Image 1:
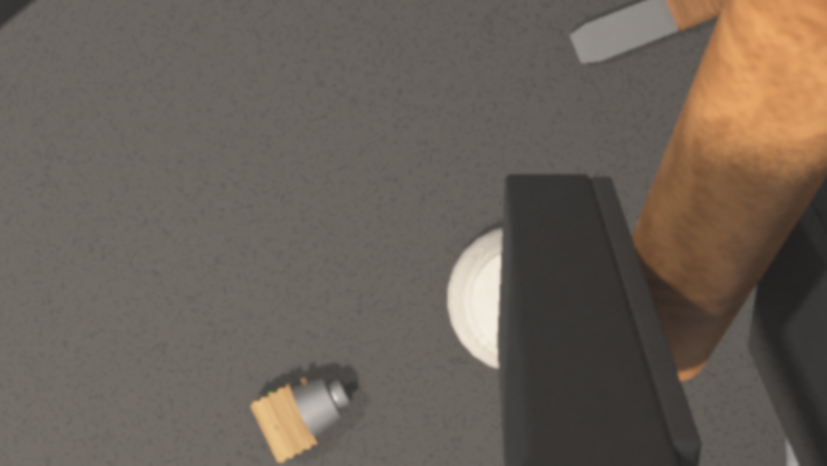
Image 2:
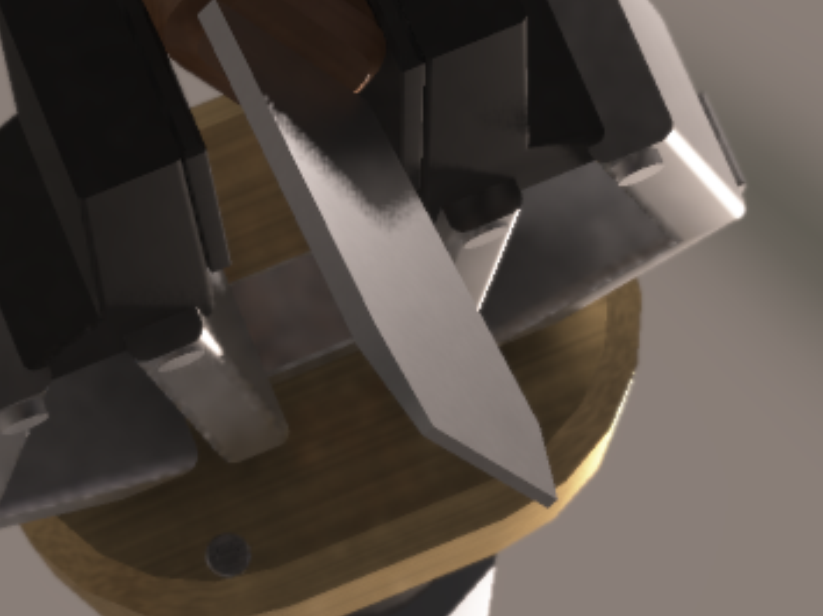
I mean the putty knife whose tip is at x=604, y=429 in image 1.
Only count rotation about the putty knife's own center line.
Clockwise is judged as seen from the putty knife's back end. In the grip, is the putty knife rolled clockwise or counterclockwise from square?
Clockwise
